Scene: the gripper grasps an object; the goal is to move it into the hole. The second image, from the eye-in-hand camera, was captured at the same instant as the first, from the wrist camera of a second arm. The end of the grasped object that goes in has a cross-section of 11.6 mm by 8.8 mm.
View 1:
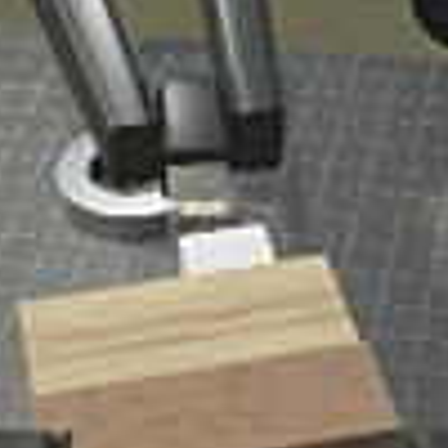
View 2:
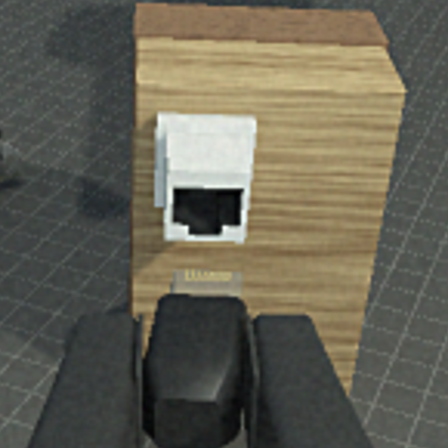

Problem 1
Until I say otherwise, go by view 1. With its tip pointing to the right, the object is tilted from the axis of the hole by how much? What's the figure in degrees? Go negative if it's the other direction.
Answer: -7.5
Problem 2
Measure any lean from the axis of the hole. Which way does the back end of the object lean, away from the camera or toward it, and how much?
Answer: Toward the camera, 3.8 degrees.
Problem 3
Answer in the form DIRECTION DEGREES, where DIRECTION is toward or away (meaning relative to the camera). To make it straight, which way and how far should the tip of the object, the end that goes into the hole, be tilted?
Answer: toward 3.8
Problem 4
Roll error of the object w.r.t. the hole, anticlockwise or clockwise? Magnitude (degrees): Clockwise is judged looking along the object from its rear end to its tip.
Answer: 3.2° anticlockwise
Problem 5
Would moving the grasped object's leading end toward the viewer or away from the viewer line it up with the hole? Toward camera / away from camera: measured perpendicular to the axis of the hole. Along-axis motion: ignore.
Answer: Toward
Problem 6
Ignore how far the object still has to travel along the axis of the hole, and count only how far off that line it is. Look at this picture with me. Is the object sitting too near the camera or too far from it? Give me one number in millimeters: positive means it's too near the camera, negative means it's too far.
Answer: -5.8 mm
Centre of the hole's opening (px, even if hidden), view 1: [222, 262]
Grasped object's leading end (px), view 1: [204, 228]
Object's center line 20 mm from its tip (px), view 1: [195, 159]
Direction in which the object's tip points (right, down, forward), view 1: [0.08, 0.78, -0.62]
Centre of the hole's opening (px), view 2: [207, 206]
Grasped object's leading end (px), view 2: [208, 287]
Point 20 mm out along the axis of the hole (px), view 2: [211, 264]
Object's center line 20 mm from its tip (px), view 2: [199, 346]
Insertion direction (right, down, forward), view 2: [-0.01, -0.59, 0.81]
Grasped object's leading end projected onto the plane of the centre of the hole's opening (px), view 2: [204, 234]
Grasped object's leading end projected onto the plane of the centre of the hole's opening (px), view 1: [223, 287]
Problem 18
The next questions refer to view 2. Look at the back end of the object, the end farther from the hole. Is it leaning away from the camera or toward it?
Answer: Toward it
